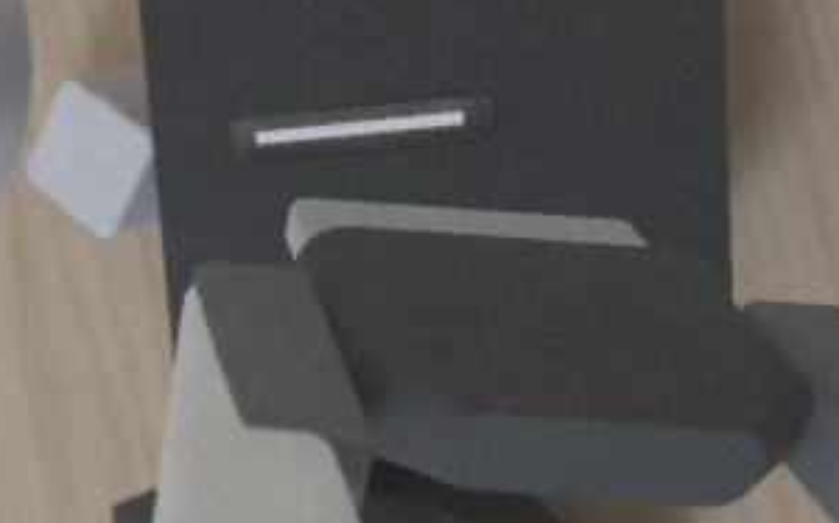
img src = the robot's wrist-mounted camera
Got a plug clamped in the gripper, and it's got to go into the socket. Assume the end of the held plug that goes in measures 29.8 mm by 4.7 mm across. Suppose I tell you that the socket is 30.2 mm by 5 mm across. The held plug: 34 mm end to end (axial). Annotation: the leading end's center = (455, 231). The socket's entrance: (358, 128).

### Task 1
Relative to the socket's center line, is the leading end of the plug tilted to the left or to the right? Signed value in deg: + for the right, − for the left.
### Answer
-8

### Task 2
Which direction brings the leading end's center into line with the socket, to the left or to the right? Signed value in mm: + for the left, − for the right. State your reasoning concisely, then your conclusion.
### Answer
Leading end at (455, 231), socket at (358, 128)
Gap along the axis ≈ 42.1 mm
Pushed straight in, it lands at (397, 174)
Its miss has a component of 41.9 px to the right
Scale that way ≈ 8.71 px/mm
Offset = 41.9 / 8.71 = 4.8 mm
Final answer: +4.8

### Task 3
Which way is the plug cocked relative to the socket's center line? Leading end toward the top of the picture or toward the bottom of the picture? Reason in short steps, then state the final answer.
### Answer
Leading end at (455, 231)
30 mm back along its center line: (581, 429)
If it were straight, that would be at (529, 303)
The difference has a component of 129.0 px toward the bottom of the picture
At about 14.27 px/mm, that's 129.0 / 14.27 = 9.0 mm
Its back end leans asin(9.0 / 30) = 17° that way, so its leading end points toward the top of the picture
Final answer: Up

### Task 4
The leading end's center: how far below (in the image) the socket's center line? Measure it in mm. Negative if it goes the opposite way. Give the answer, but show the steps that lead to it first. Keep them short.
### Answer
Leading end at (455, 231), socket at (358, 128)
Gap along the axis ≈ 42.1 mm
Pushed straight in, it lands at (397, 174)
Its miss has a component of 44.9 px toward the bottom of the picture
Scale that way ≈ 8.3 px/mm
Offset = 44.9 / 8.3 = 5.4 mm
Final answer: +5.4

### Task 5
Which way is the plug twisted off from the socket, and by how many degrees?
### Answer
Clockwise, 12°

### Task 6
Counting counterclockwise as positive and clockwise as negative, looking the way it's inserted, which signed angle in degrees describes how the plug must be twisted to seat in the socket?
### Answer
12°

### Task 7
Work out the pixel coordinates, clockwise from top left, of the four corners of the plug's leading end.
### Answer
(292, 196), (632, 219), (617, 266), (283, 242)

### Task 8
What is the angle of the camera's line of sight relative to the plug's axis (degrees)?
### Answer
32

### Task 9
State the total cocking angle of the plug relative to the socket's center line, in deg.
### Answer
20
